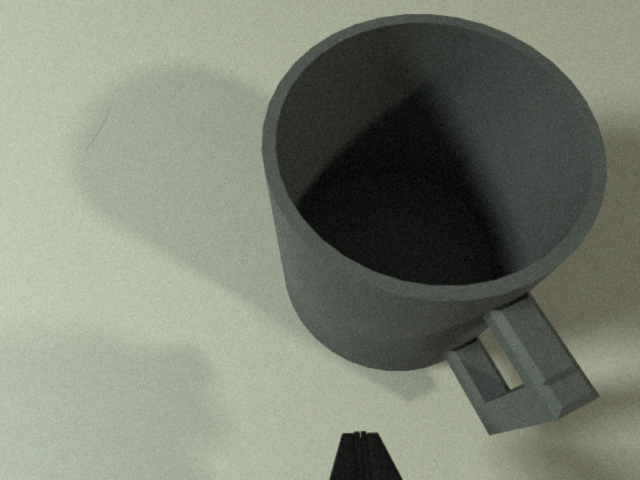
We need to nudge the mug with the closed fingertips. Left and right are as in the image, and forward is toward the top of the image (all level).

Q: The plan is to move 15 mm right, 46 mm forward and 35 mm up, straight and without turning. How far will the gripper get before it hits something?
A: About 34 mm

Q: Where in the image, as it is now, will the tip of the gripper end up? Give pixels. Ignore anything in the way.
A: [429, 224]

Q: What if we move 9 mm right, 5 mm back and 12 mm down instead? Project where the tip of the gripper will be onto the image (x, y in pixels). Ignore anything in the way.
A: [391, 468]

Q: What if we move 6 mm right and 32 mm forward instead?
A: [377, 326]

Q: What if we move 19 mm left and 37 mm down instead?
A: [291, 452]

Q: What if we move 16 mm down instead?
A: [355, 449]
